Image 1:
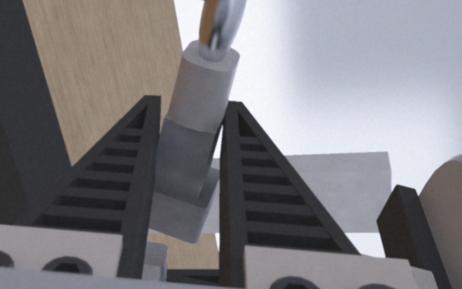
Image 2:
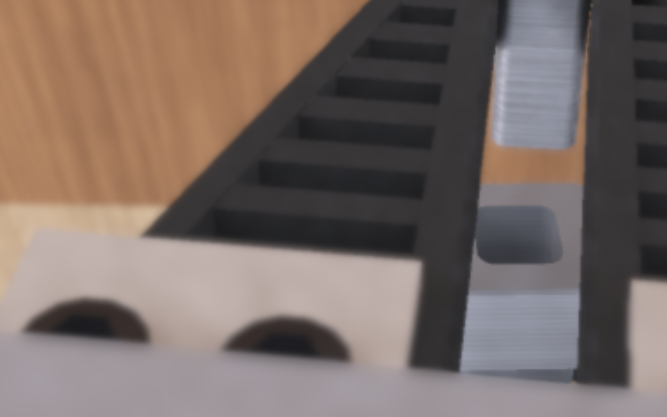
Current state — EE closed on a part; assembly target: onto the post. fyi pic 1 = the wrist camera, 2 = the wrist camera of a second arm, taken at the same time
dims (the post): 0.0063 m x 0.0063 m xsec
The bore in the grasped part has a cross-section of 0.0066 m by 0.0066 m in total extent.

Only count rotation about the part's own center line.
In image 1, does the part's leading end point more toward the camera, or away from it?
Away

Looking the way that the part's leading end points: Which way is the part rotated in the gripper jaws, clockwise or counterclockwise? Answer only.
Clockwise
